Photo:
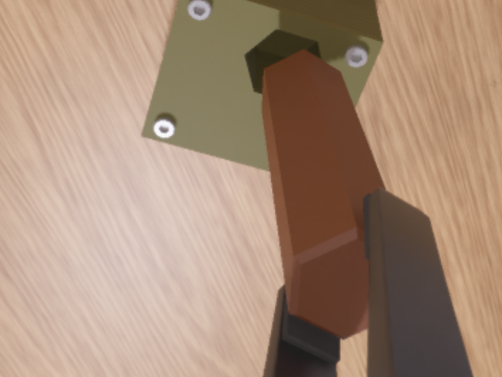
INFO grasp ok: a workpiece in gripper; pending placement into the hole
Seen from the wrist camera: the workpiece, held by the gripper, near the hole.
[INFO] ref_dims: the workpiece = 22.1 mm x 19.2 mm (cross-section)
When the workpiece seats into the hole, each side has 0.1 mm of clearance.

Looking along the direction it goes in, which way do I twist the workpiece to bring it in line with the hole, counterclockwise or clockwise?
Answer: Twist it 16° counterclockwise.

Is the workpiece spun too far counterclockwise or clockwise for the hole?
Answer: Clockwise

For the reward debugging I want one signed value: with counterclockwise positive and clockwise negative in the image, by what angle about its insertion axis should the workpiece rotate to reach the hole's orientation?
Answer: 16°

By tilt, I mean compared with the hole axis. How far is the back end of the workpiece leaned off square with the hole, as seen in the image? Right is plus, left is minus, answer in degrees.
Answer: 5°

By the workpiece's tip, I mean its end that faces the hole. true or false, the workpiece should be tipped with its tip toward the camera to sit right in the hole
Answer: true

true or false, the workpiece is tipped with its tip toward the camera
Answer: false

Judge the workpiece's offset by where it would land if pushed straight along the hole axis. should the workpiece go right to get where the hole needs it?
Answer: no

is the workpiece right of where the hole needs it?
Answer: yes

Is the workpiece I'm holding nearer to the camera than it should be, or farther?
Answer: It's farther than it should be.

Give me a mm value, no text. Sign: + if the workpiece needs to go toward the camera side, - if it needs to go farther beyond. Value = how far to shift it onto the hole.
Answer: 0.9

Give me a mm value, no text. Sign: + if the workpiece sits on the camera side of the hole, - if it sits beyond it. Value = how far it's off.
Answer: -0.9
